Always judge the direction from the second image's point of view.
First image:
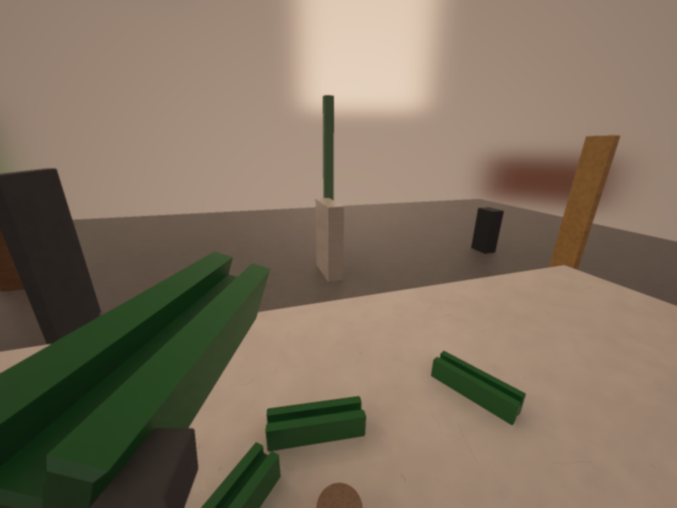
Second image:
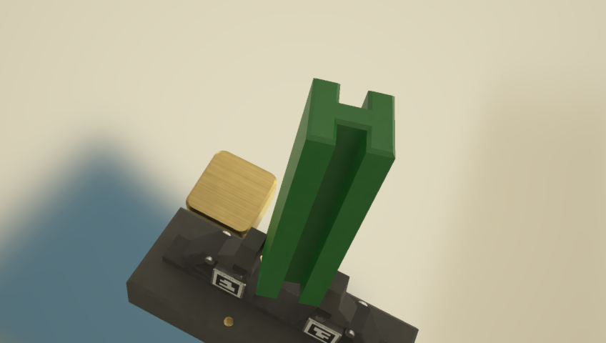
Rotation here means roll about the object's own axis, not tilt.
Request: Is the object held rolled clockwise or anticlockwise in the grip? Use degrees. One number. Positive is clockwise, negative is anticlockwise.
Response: -18
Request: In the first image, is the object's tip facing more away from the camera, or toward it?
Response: away
